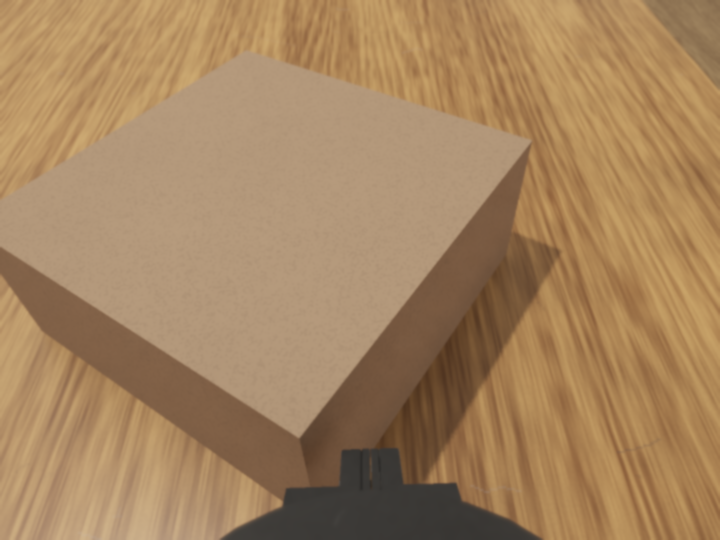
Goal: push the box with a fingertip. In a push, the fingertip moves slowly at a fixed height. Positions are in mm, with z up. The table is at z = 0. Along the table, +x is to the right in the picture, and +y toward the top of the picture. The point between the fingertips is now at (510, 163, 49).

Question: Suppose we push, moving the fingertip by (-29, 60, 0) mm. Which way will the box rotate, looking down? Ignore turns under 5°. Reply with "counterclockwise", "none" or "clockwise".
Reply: clockwise
